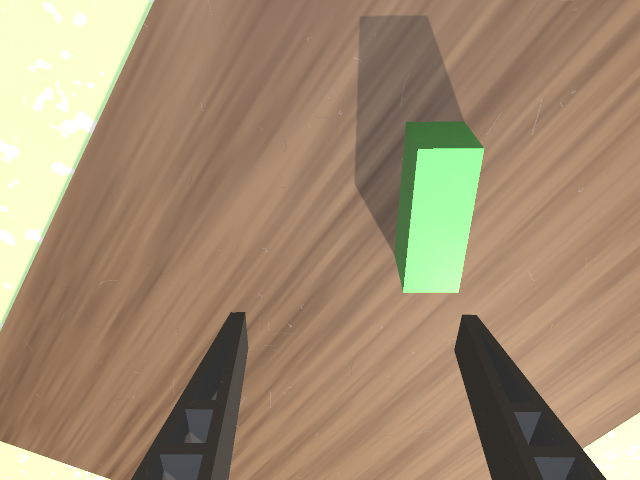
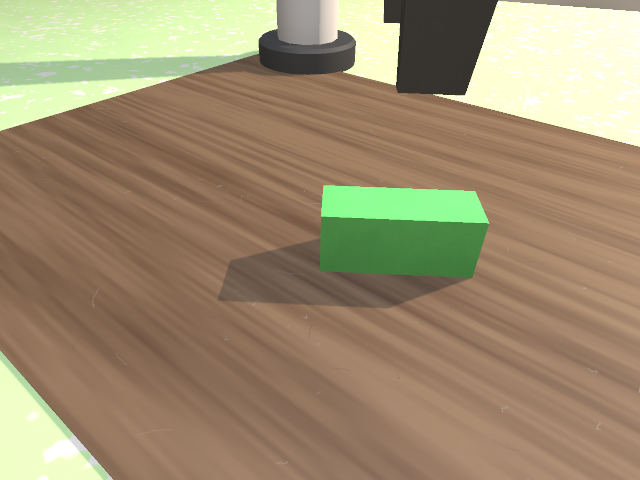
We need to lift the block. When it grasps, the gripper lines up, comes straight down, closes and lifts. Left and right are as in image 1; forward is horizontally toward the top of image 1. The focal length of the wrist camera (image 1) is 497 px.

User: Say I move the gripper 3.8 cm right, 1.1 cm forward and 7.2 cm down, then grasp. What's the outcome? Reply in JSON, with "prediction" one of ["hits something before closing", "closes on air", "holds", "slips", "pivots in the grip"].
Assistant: {"prediction": "holds"}

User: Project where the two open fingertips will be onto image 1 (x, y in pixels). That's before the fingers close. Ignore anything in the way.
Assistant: (373, 170) and (519, 172)

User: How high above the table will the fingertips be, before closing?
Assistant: 2.2 cm
